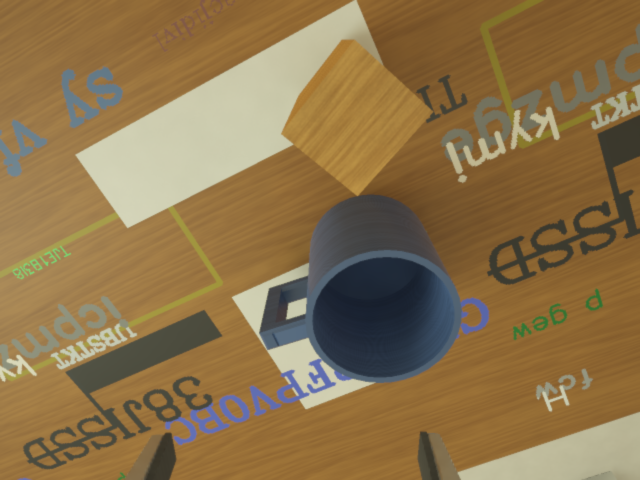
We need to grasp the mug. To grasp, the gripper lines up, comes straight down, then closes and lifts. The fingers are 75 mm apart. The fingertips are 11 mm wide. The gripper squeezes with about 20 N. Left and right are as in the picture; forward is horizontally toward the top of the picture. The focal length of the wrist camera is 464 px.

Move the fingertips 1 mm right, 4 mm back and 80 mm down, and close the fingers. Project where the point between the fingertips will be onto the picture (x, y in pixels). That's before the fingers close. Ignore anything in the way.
[308, 314]

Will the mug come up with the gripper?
No.

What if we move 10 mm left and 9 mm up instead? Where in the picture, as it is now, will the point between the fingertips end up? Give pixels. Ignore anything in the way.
[259, 468]

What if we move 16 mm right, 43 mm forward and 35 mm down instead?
[347, 268]

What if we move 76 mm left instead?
[49, 443]

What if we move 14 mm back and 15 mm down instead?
[299, 440]

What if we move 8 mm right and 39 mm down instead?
[323, 363]
